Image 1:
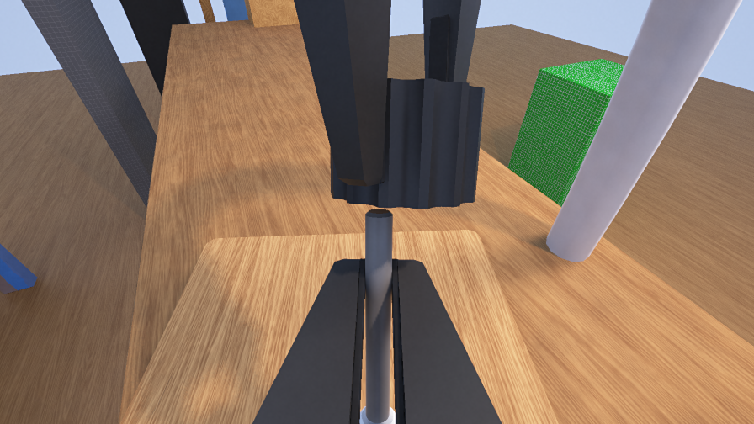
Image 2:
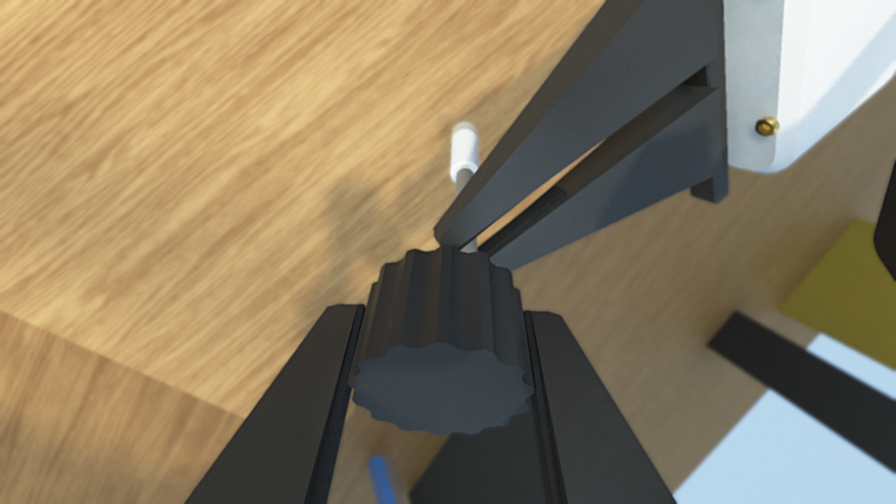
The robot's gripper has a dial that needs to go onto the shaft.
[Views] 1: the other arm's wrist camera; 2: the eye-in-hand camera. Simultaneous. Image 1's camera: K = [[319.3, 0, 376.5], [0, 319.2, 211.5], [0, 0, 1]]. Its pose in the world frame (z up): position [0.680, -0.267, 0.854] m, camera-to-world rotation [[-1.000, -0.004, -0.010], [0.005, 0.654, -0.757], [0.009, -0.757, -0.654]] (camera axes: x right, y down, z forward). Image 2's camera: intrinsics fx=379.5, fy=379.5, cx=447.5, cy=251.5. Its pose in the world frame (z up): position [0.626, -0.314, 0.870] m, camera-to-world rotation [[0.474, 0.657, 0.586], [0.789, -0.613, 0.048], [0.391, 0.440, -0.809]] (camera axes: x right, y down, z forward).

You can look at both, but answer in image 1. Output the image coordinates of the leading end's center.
(401, 194)
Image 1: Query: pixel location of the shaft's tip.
(379, 211)
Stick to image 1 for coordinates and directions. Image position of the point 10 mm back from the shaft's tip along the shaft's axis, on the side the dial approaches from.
(379, 159)
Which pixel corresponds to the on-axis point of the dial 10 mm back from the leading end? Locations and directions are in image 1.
(403, 142)
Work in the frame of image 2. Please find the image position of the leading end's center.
(445, 300)
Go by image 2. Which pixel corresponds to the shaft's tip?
(466, 299)
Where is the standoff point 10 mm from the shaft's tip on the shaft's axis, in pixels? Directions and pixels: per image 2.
(466, 341)
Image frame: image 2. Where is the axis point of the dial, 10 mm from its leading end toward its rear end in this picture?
(443, 345)
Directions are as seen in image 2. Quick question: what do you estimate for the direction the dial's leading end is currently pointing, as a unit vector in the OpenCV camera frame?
[0.03, -0.67, 0.74]
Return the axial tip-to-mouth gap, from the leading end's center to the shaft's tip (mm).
3.0
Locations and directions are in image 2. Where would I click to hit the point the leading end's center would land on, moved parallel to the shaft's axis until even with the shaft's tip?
(445, 289)
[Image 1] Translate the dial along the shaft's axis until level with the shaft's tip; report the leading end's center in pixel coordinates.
(401, 208)
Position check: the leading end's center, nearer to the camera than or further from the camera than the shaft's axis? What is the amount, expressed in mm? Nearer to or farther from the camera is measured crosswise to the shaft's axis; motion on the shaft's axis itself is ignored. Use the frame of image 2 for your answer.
3.0 mm nearer
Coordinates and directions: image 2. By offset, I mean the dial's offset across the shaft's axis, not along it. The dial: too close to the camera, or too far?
Too close
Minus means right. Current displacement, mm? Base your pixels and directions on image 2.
4.1 mm
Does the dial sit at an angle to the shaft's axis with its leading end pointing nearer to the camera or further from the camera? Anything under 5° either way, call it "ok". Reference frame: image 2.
ok
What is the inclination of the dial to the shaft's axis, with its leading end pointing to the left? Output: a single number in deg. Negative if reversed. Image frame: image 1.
1
